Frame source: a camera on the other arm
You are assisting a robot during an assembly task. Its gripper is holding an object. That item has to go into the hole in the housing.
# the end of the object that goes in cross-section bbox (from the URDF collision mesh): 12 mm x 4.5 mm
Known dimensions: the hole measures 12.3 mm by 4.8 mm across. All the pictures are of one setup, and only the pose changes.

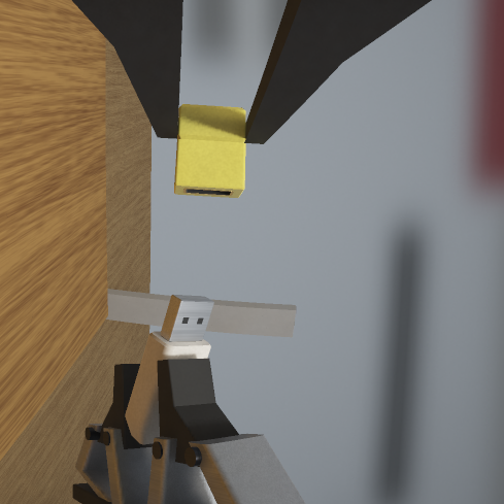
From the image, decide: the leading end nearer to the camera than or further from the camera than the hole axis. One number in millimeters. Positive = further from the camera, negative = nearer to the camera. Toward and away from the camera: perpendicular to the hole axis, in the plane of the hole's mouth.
0
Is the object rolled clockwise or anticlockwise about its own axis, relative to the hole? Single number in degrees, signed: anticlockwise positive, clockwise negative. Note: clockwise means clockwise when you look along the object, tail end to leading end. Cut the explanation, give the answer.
-39
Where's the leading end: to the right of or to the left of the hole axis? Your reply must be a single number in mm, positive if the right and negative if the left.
-2
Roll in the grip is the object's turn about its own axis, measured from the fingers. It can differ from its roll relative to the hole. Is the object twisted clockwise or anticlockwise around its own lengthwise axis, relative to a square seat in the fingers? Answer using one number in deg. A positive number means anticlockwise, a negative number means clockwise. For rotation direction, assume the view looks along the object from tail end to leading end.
-11
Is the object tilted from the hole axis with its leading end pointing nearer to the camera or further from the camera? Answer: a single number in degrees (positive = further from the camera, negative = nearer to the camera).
-15
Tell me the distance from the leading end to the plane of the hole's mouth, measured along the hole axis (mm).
29

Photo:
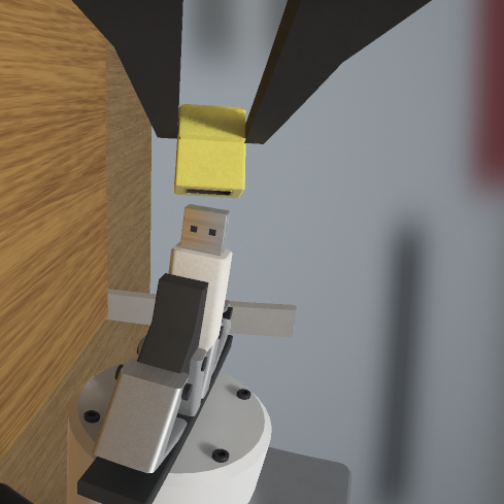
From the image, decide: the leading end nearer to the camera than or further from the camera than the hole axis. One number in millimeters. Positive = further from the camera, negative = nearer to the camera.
0
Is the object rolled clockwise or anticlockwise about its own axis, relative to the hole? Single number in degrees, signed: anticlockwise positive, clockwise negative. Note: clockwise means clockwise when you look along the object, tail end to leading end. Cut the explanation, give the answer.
+16
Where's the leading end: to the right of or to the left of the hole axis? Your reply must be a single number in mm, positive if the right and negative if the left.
0
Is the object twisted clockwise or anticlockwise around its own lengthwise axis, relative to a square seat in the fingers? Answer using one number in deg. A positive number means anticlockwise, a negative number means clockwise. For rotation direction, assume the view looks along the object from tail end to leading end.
0
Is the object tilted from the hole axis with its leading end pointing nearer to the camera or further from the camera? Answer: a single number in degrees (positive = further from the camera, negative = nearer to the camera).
-26
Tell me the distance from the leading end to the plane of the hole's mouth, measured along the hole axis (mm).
5
